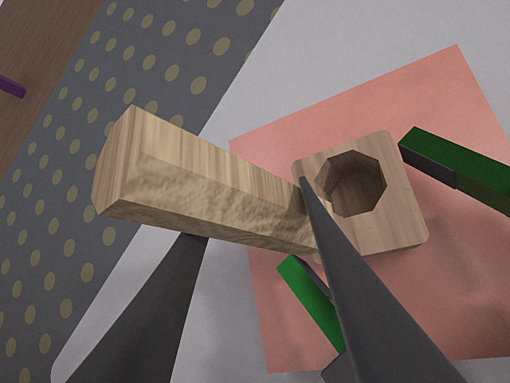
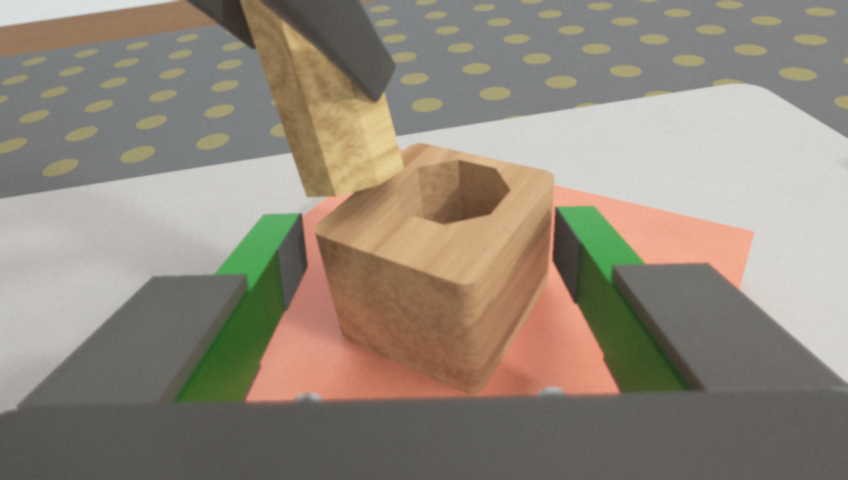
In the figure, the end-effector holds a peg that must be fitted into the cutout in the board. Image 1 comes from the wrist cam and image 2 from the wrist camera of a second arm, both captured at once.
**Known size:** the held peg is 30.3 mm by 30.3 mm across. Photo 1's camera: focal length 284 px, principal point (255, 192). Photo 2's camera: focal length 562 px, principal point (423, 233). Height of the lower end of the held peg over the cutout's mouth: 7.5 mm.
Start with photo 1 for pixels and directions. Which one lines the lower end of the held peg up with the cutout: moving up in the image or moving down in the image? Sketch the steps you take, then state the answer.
Leading end at (307, 224), cutout at (348, 183)
Gap along the axis ≈ 7.5 mm
Pushed straight in, it lands at (311, 225)
Its miss has a component of 39.5 px down in the image
Scale that way ≈ 1.87 px/mm
Offset = 39.5 / 1.87 = 21.1 mm
=> Up
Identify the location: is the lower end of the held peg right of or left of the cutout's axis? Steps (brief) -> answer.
Leading end at (307, 224), cutout at (348, 183)
Gap along the axis ≈ 7.5 mm
Pushed straight in, it lands at (311, 225)
Its miss has a component of 39.9 px left
Scale that way ≈ 1.93 px/mm
Offset = 39.9 / 1.93 = 20.7 mm
=> Left
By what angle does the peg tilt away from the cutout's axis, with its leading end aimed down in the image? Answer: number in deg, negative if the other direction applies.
5
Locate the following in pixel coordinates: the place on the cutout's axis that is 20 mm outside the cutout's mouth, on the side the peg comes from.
(342, 172)
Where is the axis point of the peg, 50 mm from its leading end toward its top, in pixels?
(236, 199)
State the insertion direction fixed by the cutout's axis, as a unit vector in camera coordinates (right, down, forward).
[0.43, 0.22, 0.87]
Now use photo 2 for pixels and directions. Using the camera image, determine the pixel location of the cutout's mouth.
(451, 189)
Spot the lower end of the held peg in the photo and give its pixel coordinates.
(354, 178)
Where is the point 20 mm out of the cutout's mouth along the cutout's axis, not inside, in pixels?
(447, 132)
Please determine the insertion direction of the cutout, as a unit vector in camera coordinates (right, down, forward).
[0.09, 0.79, 0.61]
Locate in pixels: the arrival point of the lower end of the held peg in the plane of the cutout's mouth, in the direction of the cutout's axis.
(358, 198)
